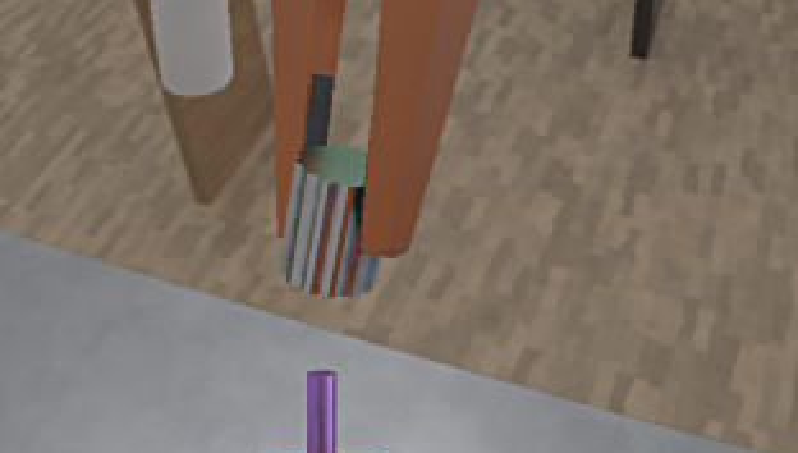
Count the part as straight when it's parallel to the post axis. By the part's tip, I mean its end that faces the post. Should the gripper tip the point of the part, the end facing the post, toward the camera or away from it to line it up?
Toward the camera
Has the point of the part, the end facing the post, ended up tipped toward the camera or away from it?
Away from it
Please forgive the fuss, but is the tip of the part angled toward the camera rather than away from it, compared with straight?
No
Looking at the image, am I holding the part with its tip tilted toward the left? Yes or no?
Yes
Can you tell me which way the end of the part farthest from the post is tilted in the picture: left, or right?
Right
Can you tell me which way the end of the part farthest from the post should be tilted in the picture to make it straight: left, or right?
Left
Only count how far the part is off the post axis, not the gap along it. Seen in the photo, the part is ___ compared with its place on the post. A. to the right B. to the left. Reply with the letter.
A
